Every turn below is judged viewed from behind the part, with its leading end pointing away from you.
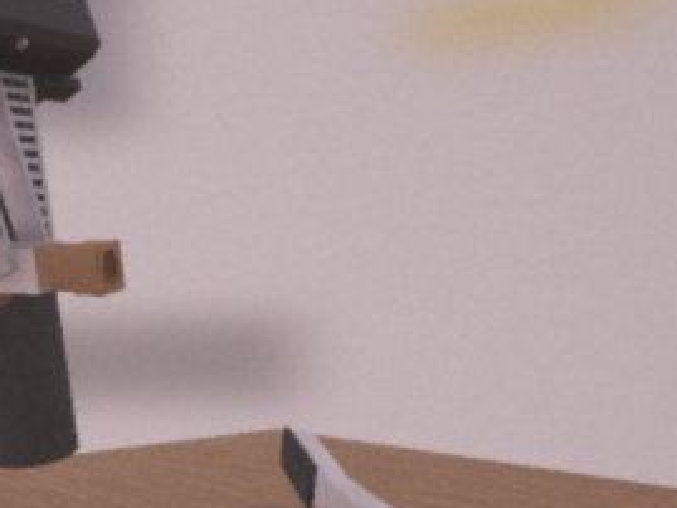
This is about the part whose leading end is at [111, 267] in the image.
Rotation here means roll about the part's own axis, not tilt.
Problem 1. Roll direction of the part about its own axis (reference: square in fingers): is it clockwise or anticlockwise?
Clockwise
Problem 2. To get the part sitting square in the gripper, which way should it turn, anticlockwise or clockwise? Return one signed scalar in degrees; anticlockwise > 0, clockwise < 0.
+8
